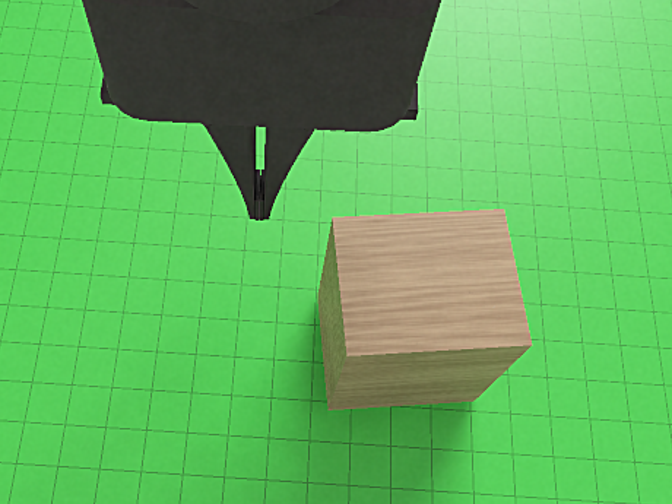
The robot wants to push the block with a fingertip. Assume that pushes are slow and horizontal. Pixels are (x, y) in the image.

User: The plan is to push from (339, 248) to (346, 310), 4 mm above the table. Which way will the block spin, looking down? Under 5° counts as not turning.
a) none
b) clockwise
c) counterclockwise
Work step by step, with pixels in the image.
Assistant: In the image, it goes mostly down.
The center of mass is at (409, 317). Projected to the push's height, it's at (395, 344).
The push's line passes left of the center of mass.
Pushing down, left of the center of mass, turns it counterclockwise.
Answer: c
